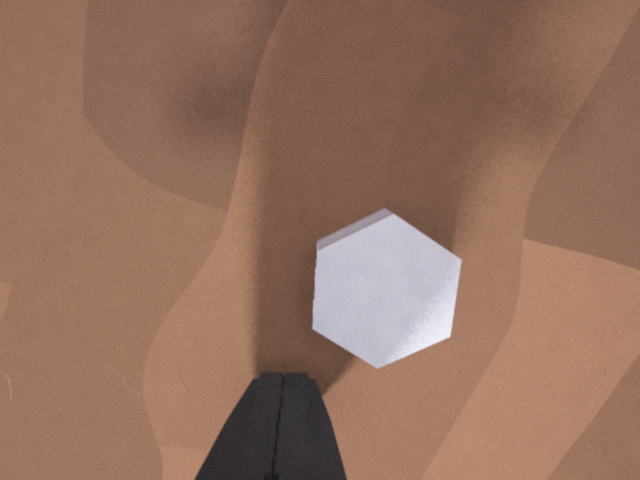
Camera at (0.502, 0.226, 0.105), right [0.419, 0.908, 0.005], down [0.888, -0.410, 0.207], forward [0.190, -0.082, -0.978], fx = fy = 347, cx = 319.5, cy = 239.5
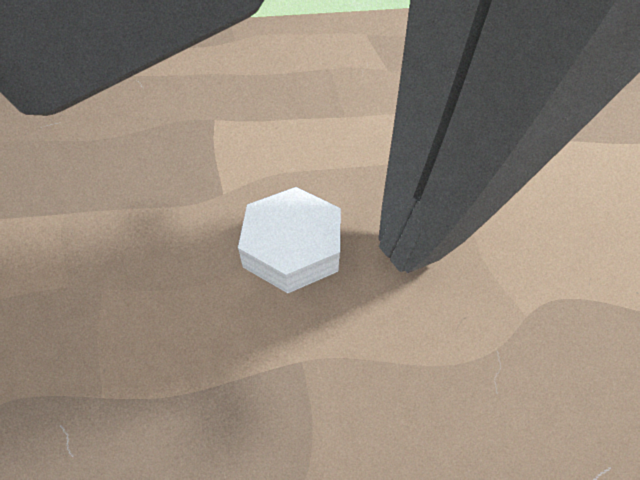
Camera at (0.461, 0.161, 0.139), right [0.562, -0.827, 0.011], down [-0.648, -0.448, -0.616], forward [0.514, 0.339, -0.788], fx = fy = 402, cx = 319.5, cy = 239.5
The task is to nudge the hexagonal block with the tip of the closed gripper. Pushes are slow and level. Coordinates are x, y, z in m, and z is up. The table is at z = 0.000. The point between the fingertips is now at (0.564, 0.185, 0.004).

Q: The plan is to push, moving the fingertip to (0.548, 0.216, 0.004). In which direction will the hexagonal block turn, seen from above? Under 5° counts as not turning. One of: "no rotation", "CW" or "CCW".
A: no rotation

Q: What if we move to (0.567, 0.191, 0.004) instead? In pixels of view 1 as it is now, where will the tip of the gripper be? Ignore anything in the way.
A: (305, 396)
